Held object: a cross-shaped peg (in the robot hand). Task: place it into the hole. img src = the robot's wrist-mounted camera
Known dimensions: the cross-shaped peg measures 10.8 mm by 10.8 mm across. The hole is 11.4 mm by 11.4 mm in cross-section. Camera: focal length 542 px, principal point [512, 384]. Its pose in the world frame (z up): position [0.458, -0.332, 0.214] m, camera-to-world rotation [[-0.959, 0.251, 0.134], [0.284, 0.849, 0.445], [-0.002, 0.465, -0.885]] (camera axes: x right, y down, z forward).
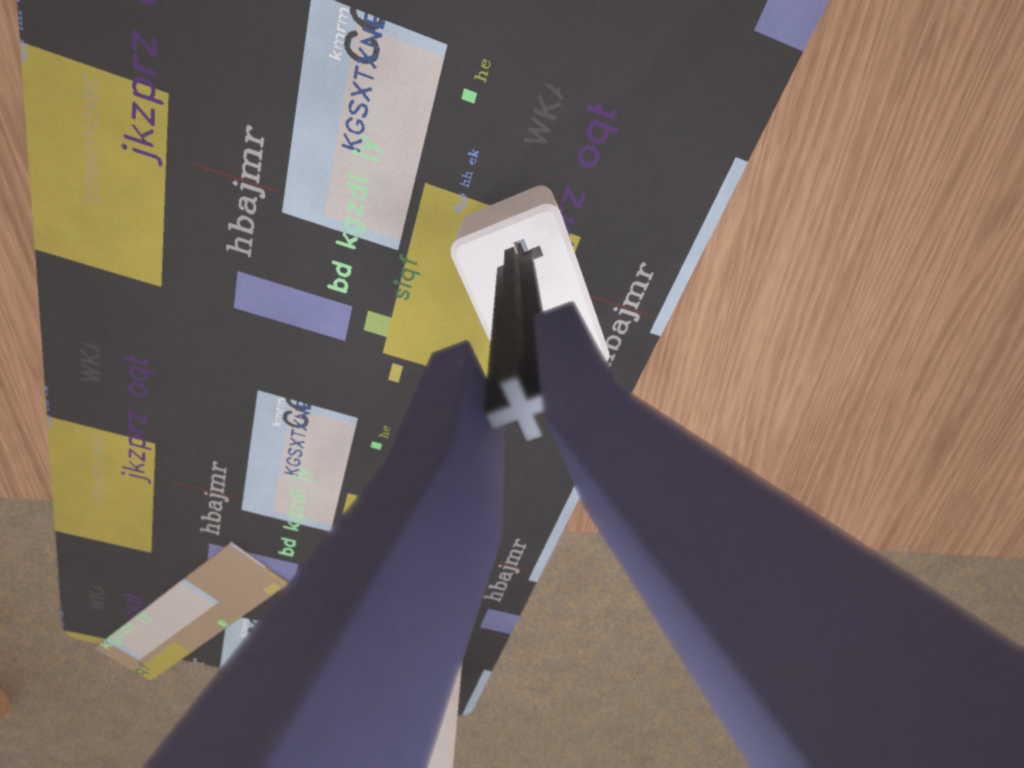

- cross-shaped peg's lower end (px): [515, 264]
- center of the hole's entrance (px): [525, 257]
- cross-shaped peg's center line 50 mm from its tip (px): [518, 320]
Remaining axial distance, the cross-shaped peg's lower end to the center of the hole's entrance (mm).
Unclear when looking along the axis: roughly 0 to 19 mm. A side view would help.
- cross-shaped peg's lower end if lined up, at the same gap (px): [525, 268]
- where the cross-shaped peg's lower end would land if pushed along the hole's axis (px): [515, 253]
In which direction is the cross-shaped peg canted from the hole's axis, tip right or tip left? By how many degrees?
0°
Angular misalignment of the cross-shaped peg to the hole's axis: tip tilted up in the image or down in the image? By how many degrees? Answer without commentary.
down, 2°
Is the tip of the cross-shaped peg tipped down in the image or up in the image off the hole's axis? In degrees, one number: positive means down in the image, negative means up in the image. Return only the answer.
2
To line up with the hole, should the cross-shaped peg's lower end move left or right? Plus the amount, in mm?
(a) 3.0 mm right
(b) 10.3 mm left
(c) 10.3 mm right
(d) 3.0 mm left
a
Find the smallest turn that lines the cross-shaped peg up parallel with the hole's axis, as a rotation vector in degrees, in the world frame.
[-2, 1, 0]
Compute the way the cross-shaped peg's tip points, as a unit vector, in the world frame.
[0.02, 0.03, -1.00]
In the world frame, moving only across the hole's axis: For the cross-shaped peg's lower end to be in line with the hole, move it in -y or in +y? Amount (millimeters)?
+y, 2.0 mm
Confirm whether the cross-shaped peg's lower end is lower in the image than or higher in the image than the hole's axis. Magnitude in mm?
higher, 1.2 mm
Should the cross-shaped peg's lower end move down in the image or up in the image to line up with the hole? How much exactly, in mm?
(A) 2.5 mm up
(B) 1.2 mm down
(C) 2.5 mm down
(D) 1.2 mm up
B
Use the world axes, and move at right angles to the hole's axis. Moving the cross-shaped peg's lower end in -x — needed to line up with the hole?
yes
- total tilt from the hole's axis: 2°
